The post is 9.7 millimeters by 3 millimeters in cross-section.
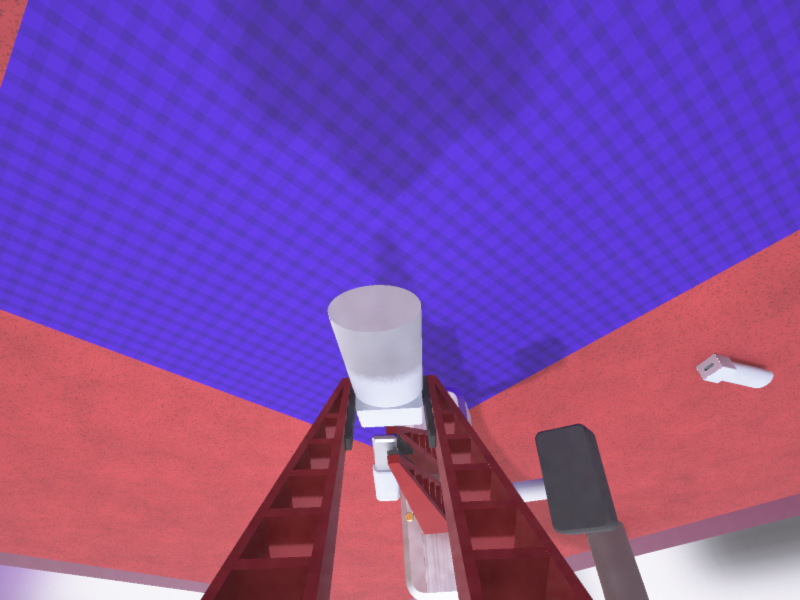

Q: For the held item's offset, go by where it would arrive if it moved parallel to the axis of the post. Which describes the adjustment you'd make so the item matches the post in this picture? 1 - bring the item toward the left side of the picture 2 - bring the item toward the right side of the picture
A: 1
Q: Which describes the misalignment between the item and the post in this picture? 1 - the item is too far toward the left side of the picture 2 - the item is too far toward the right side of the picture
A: 2
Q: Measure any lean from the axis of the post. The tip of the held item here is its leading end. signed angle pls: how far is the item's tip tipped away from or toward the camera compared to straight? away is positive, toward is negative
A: +4°
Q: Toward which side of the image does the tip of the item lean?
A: Right
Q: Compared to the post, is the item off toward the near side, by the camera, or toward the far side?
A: Toward the far side, 1.3 mm.
